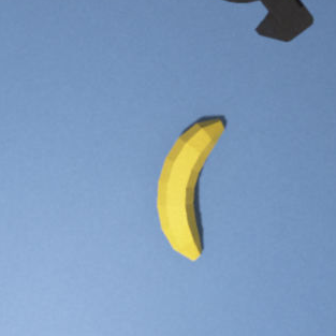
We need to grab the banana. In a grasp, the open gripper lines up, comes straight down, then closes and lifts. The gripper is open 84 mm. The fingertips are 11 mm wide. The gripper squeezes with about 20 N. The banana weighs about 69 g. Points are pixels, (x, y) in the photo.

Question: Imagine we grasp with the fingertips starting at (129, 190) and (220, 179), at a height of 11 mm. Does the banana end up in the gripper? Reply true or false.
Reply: true
